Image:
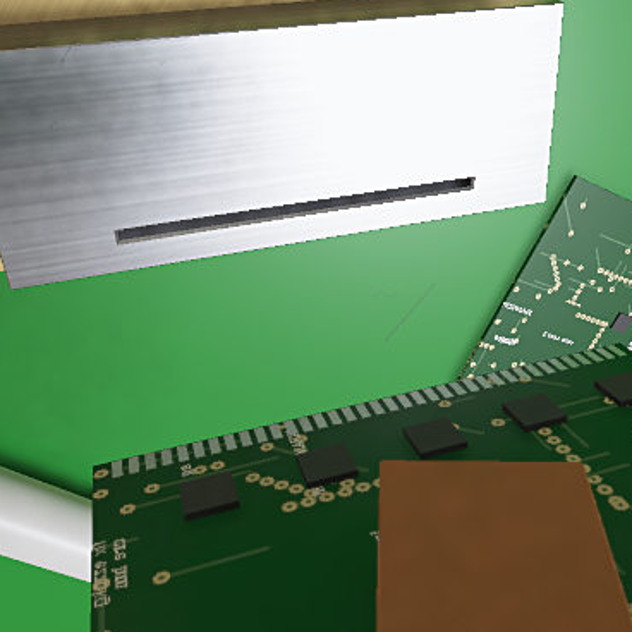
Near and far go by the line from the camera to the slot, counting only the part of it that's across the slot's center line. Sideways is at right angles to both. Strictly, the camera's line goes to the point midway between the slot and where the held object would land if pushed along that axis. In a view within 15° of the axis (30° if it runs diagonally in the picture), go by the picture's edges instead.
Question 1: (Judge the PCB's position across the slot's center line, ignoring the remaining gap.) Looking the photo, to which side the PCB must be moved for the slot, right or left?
Right

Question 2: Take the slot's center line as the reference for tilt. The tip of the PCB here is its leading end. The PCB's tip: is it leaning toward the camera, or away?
away
